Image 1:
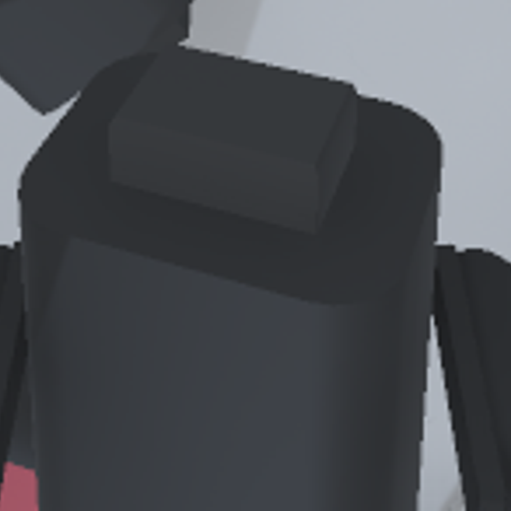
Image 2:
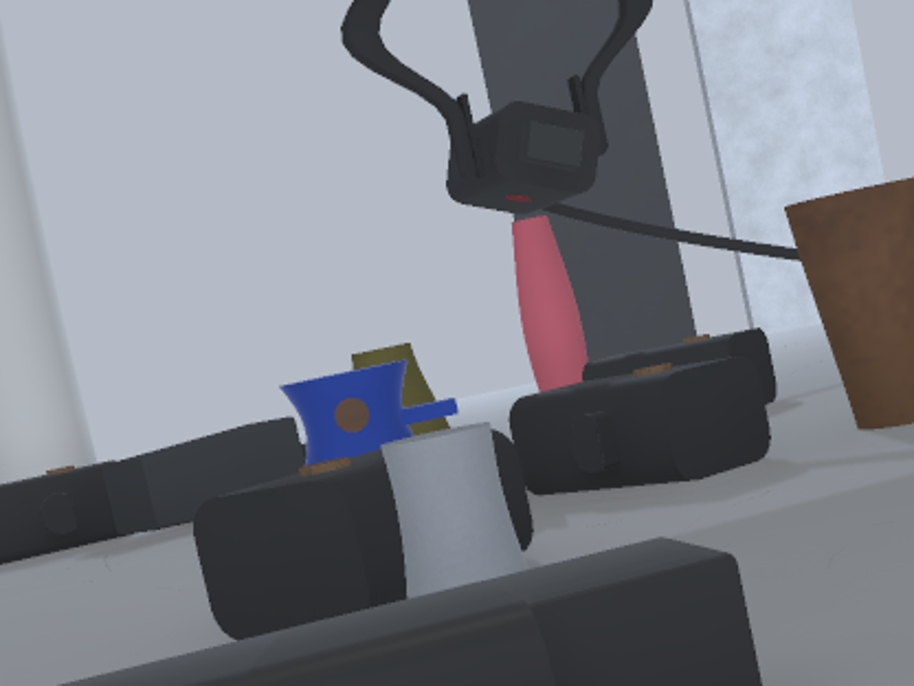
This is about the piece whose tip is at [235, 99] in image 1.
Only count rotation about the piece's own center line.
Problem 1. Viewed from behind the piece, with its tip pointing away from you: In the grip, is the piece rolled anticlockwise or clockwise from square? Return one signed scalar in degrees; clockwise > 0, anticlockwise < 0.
-20
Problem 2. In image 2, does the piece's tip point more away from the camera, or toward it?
toward
